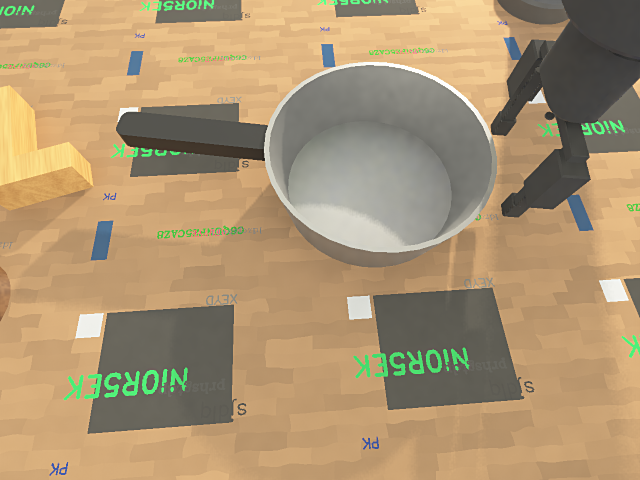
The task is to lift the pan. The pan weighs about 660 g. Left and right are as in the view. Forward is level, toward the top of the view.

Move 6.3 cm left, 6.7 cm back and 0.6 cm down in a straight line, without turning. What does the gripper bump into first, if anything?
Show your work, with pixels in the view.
Path of the gripper's tip: (503, 168) to (428, 254)
Height above the table: 3.8 cm to 3.3 cm
After 1.9 cm, a finger hits the pan at (485, 136).
Answer: The pan
